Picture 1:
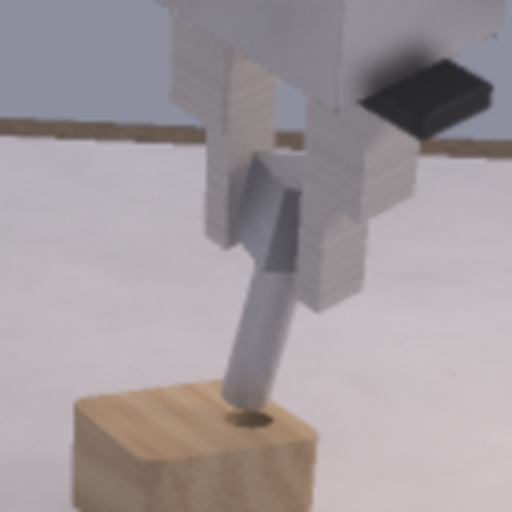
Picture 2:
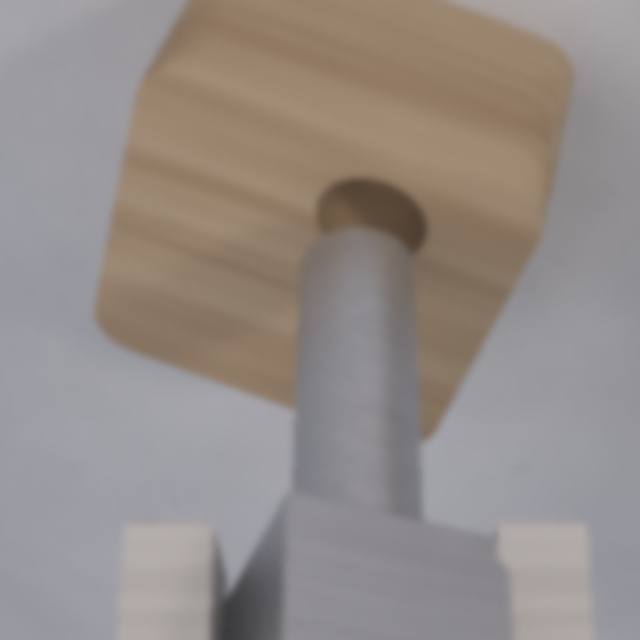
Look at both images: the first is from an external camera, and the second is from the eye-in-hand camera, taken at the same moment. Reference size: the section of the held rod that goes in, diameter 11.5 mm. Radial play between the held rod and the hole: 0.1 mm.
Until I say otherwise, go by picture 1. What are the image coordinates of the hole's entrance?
(248, 419)

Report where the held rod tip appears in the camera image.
(244, 397)

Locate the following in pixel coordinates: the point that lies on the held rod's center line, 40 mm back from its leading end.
(288, 241)

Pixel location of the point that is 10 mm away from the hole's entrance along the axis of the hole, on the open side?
(251, 378)

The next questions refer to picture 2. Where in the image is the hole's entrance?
(371, 221)

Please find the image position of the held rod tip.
(357, 270)

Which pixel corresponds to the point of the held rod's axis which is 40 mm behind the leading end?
(357, 606)

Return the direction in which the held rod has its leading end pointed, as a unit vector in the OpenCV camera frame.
[0.00, -0.75, 0.66]

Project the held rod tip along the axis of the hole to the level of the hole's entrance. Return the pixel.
(369, 233)

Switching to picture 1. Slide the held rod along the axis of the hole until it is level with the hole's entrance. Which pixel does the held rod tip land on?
(242, 420)

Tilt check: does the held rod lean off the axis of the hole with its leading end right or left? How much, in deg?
left, 10°

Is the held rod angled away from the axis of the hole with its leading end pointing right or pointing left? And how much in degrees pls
left, 10°

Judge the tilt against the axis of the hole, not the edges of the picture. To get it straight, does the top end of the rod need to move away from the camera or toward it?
Away

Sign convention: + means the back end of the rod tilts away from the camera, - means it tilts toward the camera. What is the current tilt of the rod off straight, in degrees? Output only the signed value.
-8

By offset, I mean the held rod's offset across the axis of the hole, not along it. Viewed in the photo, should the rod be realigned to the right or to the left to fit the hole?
Right

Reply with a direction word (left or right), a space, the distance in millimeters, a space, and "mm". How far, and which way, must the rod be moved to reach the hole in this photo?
right 1.4 mm

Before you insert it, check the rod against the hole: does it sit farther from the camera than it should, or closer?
Closer

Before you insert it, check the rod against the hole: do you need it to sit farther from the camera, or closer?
Farther

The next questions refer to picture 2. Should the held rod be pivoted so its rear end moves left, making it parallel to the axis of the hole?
yes

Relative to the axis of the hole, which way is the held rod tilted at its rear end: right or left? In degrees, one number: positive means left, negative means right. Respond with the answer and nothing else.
-13
